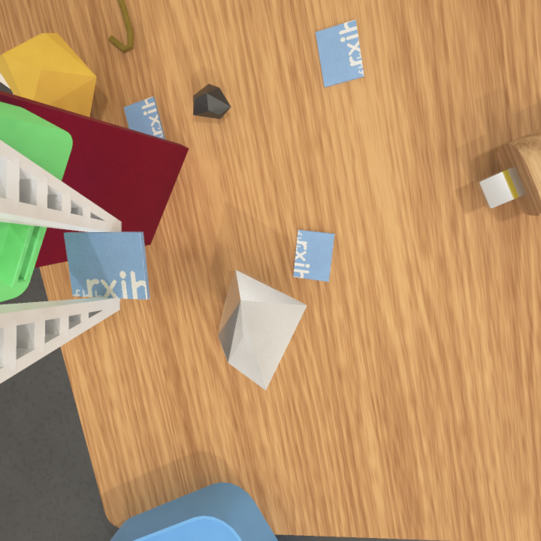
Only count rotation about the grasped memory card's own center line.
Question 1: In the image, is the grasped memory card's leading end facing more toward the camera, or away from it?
Away
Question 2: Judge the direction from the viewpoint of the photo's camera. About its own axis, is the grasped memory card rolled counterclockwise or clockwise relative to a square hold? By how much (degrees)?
Counterclockwise, 12 deg
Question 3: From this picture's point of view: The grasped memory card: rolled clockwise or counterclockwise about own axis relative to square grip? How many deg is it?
Counterclockwise, 12 deg
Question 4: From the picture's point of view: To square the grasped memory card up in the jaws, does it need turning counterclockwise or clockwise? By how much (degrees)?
Clockwise, 12 deg
